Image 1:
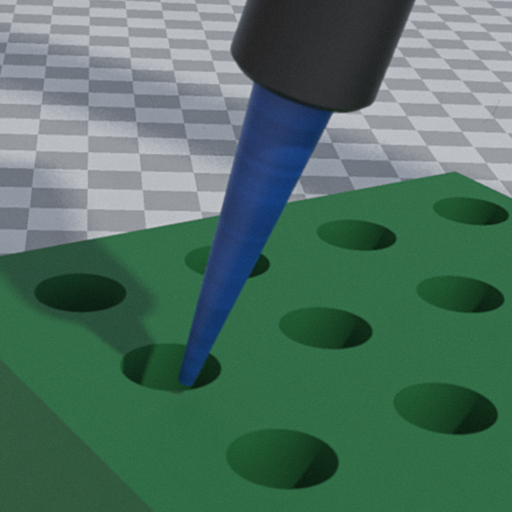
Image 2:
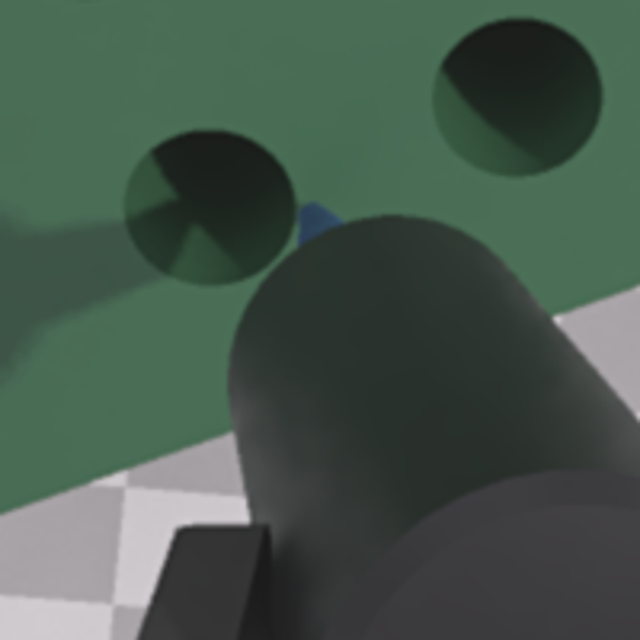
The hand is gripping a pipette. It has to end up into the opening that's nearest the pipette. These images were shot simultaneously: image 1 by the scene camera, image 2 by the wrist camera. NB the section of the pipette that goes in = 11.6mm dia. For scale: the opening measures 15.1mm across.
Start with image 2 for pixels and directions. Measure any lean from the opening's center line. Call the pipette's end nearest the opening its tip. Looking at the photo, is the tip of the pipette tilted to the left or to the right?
To the left.

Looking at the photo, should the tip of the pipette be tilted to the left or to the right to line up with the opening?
To the right.

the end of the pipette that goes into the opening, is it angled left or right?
left

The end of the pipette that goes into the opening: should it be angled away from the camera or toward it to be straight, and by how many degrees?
Toward the camera, 15°

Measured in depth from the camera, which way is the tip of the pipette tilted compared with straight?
Away from the camera

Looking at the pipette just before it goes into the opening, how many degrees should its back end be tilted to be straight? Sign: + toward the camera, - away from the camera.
-15°

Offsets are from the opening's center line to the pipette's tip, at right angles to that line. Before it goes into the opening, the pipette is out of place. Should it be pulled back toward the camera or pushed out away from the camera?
Pushed out

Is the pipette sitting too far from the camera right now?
No

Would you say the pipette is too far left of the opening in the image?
No

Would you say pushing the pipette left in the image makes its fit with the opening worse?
No
